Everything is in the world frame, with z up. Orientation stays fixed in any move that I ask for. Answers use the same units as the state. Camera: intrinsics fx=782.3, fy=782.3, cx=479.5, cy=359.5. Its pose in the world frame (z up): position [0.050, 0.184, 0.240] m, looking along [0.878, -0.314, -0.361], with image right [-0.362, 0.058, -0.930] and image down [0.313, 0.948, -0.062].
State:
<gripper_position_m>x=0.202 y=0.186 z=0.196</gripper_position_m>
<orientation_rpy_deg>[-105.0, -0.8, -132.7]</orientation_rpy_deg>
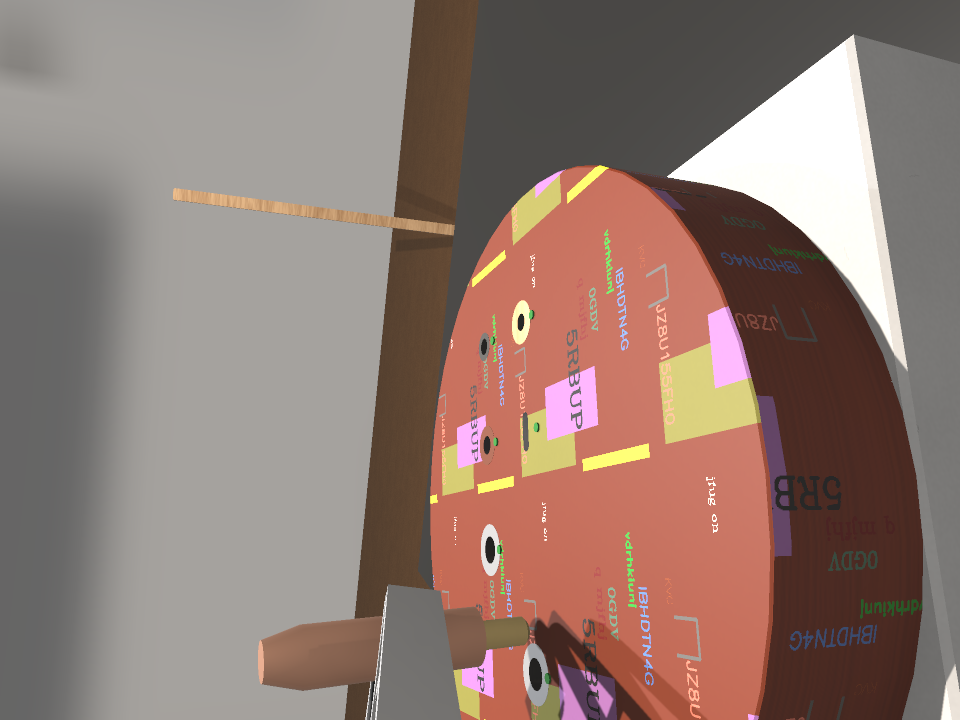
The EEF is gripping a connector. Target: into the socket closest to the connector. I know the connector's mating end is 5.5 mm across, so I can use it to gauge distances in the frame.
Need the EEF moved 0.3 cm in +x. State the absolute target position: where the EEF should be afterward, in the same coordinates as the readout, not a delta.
x=0.205 y=0.186 z=0.196
